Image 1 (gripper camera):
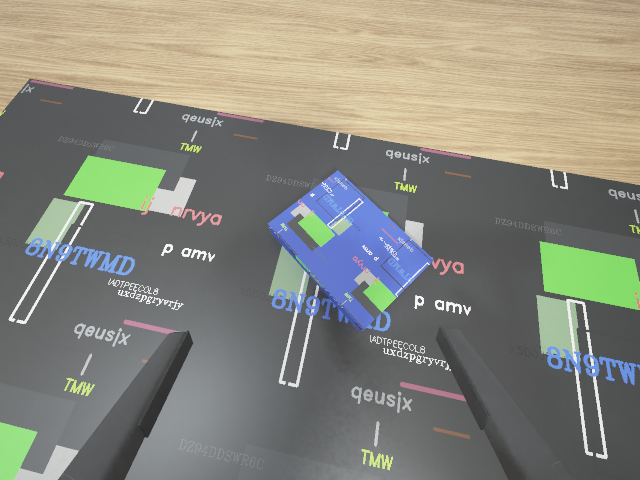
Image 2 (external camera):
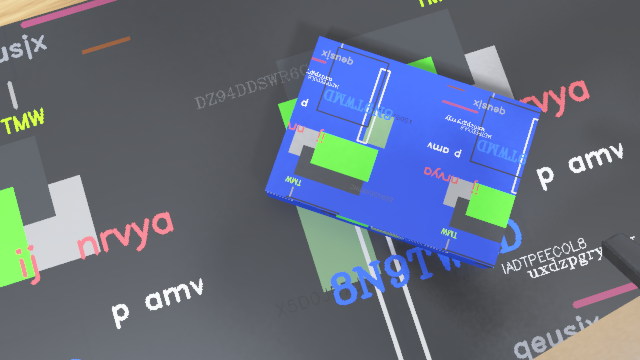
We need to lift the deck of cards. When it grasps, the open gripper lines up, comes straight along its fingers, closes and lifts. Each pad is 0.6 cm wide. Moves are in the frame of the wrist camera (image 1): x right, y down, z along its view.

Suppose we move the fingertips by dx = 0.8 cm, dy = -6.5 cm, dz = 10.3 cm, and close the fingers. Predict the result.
It slips out as the fingers close.

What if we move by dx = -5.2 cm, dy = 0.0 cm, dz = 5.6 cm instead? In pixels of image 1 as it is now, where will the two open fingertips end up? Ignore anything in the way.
[147, 299] and [300, 297]

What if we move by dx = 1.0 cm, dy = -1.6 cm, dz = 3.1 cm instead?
[245, 276] and [427, 273]

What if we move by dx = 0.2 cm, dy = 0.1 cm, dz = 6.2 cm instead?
[246, 299] and [392, 297]

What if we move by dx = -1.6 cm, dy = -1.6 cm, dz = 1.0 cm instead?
[162, 286] and [385, 283]

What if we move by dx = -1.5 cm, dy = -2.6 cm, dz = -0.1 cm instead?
[145, 262] and [396, 259]
